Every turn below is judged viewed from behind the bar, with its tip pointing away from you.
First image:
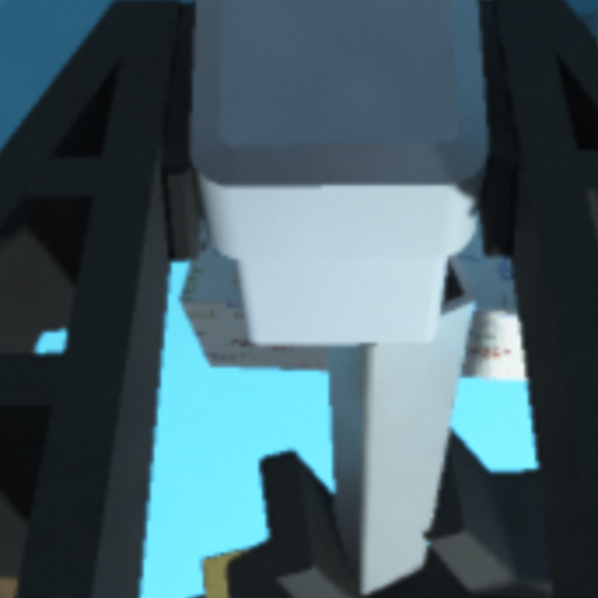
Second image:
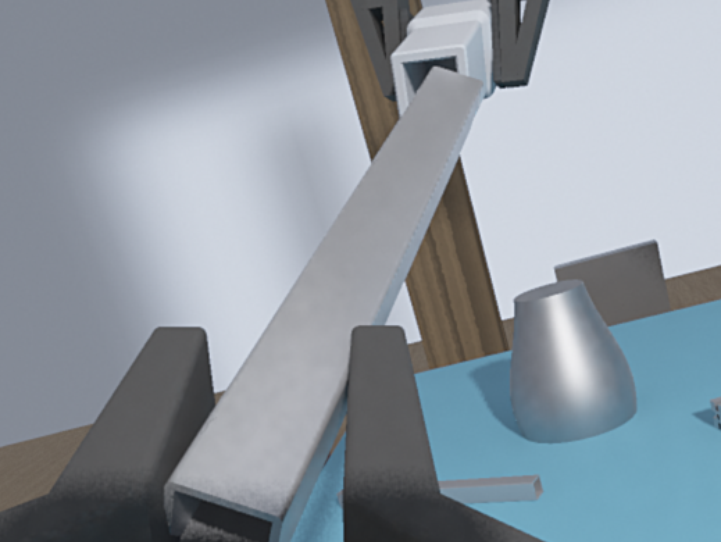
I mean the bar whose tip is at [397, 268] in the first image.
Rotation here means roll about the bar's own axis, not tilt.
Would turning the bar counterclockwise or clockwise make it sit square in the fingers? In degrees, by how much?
13° counterclockwise

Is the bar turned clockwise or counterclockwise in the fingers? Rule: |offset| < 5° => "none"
clockwise

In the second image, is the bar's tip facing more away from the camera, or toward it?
away
